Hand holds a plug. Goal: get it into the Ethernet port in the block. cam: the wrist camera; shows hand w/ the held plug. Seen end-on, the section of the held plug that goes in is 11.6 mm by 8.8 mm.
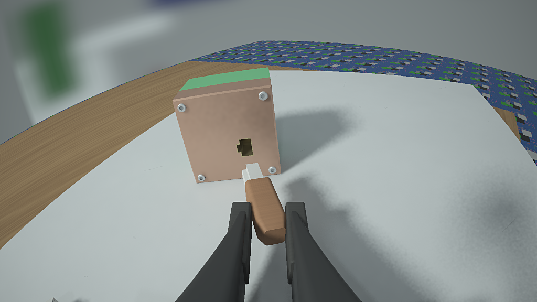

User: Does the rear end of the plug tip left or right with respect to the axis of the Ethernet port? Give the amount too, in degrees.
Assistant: right, 11.9 deg
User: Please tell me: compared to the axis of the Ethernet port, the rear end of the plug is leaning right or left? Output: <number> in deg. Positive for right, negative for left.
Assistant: +11.9
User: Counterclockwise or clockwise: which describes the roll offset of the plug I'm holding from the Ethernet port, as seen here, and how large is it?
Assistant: Clockwise, 6.4°.
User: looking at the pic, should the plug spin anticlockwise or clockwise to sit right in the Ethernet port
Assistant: anticlockwise
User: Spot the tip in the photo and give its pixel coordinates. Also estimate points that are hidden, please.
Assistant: [252, 171]
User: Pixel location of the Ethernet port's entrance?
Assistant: [246, 147]
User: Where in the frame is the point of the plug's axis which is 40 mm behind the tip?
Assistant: [270, 224]
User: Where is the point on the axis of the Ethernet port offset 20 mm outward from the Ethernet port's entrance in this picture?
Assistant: [245, 164]
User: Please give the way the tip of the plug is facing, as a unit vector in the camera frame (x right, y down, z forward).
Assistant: [-0.25, -0.52, 0.82]
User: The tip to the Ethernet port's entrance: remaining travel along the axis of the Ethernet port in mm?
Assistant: 26 mm
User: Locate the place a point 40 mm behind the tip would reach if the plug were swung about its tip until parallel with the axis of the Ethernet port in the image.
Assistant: [251, 224]
